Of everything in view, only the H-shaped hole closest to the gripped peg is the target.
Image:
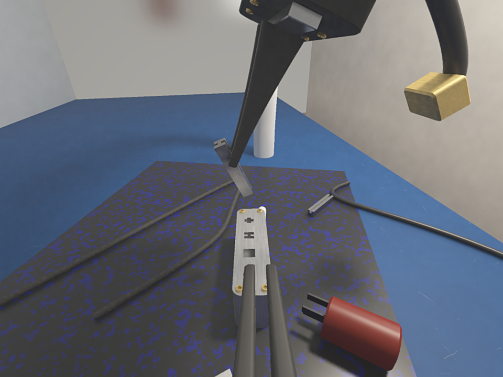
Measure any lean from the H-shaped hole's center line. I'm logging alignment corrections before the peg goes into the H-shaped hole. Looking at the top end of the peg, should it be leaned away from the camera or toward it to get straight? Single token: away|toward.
away
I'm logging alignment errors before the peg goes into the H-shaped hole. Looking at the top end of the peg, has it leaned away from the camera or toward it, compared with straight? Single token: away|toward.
toward
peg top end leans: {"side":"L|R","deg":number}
{"side":"L","deg":21}
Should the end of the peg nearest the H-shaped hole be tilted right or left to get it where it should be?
left
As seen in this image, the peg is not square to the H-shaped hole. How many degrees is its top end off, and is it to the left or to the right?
21 degrees, to the left
